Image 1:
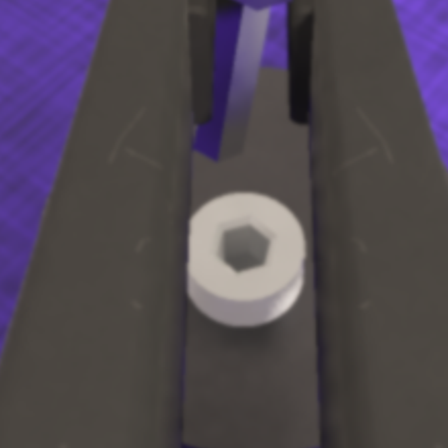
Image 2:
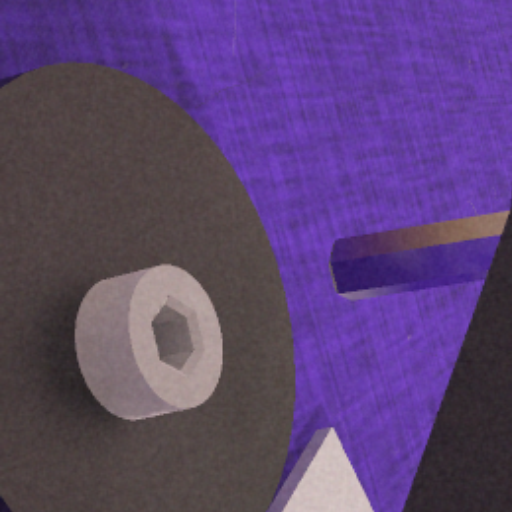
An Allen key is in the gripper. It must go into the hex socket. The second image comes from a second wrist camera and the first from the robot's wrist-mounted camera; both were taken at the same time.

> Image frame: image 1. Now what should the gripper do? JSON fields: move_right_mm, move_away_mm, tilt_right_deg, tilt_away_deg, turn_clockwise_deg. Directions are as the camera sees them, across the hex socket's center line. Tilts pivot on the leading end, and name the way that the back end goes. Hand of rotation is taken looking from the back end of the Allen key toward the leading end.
{"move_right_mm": 3.2, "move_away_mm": -1.1, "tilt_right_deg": -7, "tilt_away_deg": -2, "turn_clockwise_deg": 13}
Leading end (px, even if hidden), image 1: (217, 141)
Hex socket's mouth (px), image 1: (243, 244)
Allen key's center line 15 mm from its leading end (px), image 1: (230, 64)
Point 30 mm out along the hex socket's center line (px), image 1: (242, 114)
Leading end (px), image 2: (339, 270)
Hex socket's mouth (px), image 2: (178, 336)
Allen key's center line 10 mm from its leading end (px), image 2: (423, 257)
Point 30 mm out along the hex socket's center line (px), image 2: (406, 282)
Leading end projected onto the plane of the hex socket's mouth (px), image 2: (165, 312)
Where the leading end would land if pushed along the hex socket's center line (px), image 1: (221, 238)
